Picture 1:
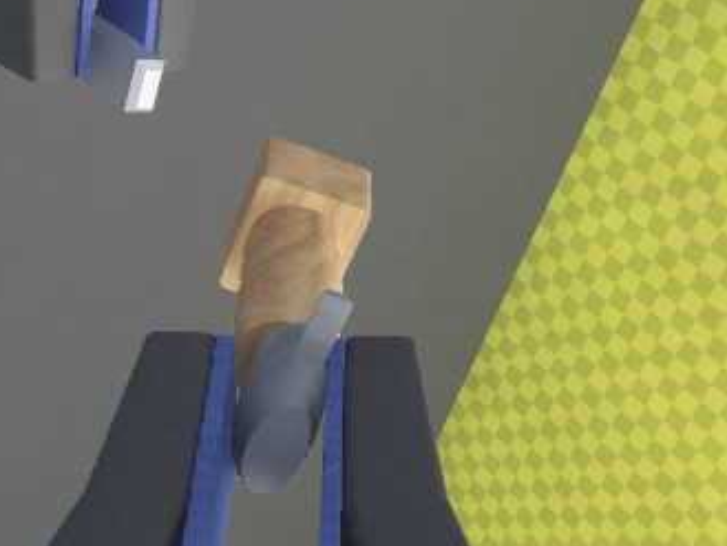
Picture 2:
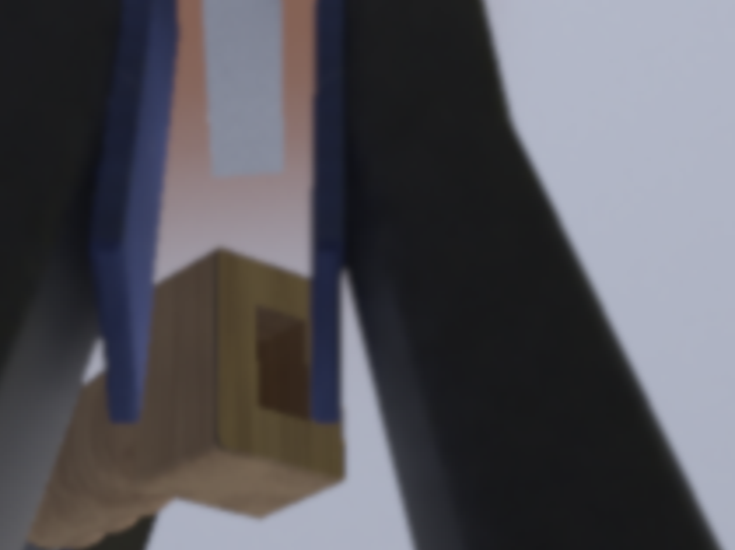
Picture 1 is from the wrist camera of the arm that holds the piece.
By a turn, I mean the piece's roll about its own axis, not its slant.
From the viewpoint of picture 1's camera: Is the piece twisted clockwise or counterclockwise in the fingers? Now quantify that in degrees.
20.3° clockwise
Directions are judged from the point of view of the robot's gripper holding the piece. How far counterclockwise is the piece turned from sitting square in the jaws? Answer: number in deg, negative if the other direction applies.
-20.3
